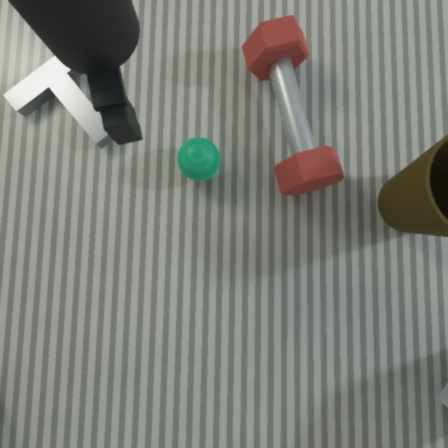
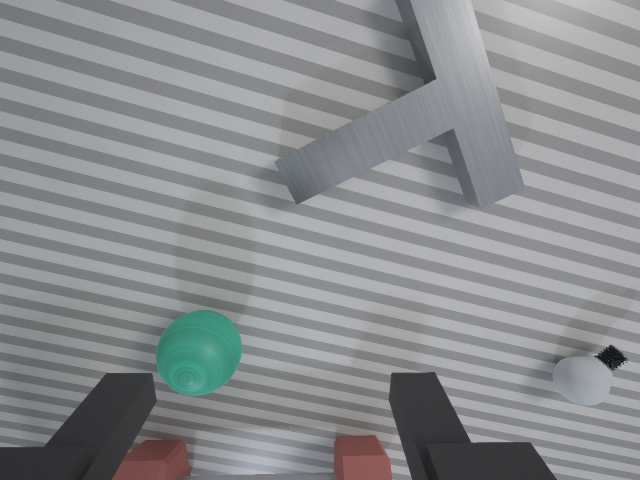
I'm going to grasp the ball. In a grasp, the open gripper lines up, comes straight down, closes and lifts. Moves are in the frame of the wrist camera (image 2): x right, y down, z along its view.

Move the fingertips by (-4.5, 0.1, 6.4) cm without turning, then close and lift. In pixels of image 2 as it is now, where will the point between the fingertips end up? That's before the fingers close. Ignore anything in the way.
(199, 329)

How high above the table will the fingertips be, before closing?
3.4 cm

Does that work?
No

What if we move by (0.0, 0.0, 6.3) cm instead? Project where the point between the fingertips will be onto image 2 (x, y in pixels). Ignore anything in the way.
(291, 328)

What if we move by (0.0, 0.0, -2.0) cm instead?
(261, 423)
